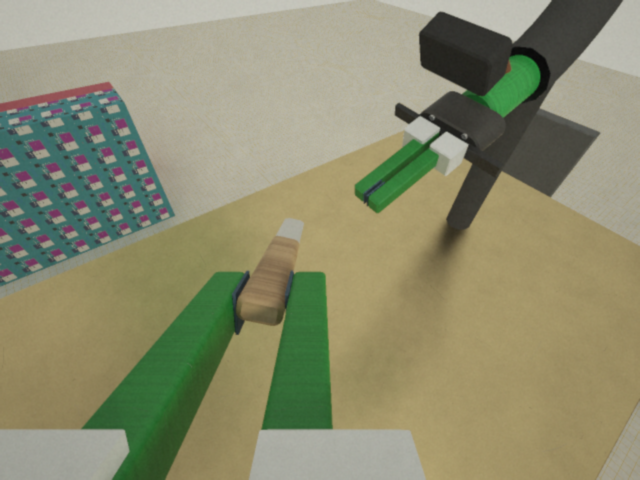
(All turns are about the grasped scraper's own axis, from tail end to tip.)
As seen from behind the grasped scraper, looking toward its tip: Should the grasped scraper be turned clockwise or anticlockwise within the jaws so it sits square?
anticlockwise
